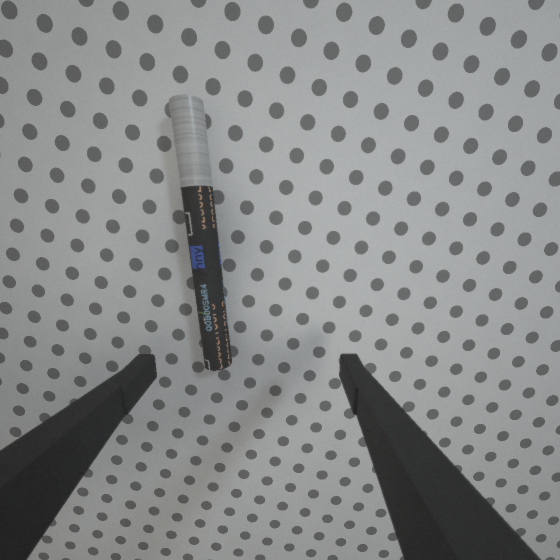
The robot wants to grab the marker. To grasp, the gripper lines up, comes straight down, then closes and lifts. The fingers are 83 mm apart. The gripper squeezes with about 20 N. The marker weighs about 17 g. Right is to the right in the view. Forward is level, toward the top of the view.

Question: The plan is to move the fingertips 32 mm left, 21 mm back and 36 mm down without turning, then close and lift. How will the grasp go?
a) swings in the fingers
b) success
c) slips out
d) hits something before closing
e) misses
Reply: b
